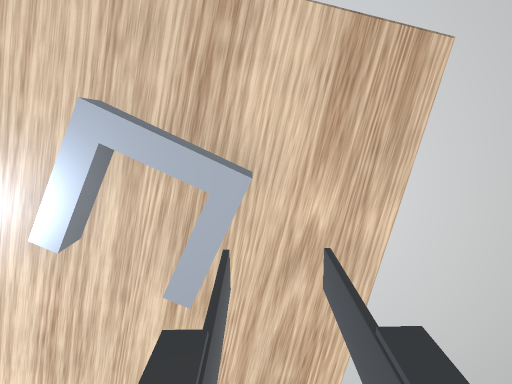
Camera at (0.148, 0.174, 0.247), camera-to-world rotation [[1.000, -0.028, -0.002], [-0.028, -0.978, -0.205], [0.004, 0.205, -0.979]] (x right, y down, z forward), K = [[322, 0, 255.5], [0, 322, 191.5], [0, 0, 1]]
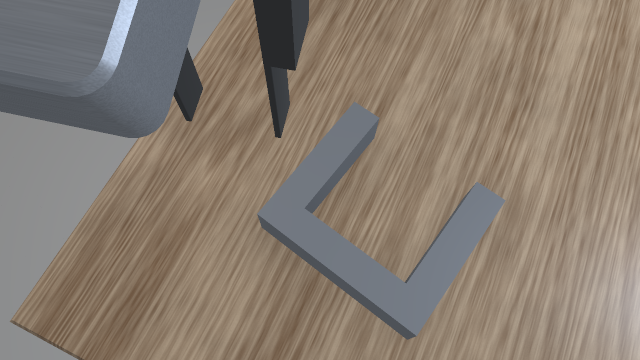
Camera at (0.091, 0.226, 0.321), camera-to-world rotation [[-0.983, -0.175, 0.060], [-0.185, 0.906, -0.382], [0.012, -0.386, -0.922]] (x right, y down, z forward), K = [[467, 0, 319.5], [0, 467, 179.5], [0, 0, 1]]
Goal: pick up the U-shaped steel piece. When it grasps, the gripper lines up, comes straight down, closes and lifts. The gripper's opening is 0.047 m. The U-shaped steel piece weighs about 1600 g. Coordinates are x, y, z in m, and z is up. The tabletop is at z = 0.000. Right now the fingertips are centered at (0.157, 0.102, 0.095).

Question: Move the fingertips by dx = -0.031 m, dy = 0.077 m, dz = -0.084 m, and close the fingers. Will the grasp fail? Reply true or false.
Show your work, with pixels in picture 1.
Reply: Open fingertips: (190, 117) and (256, 116)
Their height above the table: 0.012 m
Way in: clear.
Between the pads: nothing. They close 0.009 m to the side of it.
Answer: true

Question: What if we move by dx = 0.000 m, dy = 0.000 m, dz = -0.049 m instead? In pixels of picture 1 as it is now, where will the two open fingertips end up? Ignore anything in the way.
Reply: (235, 236) and (307, 235)

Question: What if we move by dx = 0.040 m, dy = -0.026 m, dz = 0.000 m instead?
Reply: (308, 313) and (398, 311)

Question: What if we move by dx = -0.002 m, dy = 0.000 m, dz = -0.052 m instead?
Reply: (233, 235) and (304, 233)

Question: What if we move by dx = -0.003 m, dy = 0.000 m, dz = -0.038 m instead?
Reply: (229, 242) and (305, 241)
